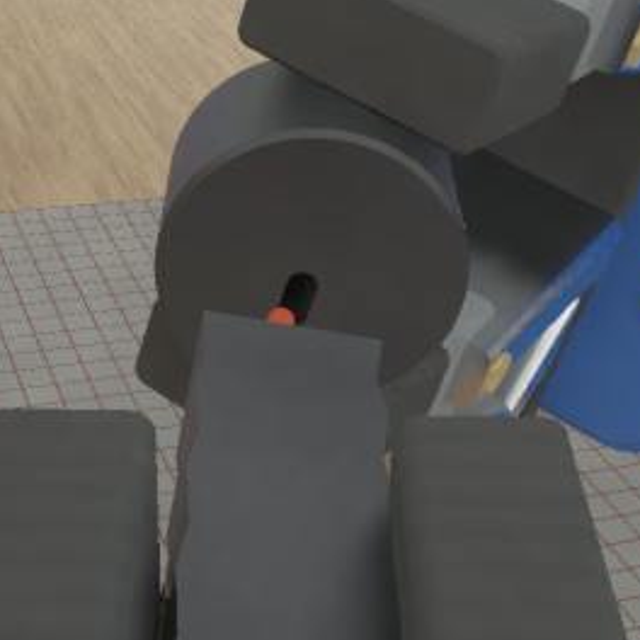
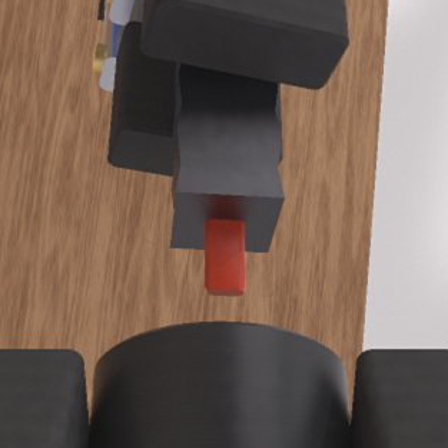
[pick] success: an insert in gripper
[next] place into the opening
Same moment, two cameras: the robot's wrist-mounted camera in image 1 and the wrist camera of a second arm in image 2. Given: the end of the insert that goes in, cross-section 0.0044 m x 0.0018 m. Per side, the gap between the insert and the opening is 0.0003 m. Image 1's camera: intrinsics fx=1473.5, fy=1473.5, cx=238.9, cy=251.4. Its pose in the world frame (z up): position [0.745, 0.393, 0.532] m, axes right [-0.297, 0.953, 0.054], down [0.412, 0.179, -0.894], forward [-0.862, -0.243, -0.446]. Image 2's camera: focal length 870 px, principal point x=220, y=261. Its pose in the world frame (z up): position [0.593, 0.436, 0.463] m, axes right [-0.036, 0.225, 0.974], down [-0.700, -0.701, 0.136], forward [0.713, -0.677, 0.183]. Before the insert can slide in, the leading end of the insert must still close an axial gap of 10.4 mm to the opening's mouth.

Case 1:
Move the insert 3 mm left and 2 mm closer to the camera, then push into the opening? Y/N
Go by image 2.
No. Roll the insert 6 degrees clockwise, as seen from its back end. Then make that move, and slide it straight in.
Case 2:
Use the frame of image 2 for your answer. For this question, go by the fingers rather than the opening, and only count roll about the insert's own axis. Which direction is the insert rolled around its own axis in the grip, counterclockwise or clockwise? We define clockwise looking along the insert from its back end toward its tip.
Clockwise
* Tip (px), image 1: x=277, y=331
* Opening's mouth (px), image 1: x=296, y=300
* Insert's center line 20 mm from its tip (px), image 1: x=273, y=510
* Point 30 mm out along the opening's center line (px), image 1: x=298, y=550
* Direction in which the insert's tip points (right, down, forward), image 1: [0.03, -0.47, 0.88]
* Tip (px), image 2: x=225, y=292
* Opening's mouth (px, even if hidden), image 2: x=196, y=375
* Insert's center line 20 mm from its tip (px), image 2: x=223, y=141
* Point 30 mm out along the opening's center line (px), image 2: x=200, y=131
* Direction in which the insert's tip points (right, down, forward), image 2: [0.01, 0.87, -0.50]
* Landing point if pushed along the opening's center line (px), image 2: x=225, y=384
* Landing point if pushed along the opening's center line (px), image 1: x=278, y=261
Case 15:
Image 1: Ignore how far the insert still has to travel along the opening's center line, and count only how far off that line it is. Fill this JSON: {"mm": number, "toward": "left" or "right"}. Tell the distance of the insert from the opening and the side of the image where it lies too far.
{"mm": 1, "toward": "left"}
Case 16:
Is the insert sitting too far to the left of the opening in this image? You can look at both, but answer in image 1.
Yes
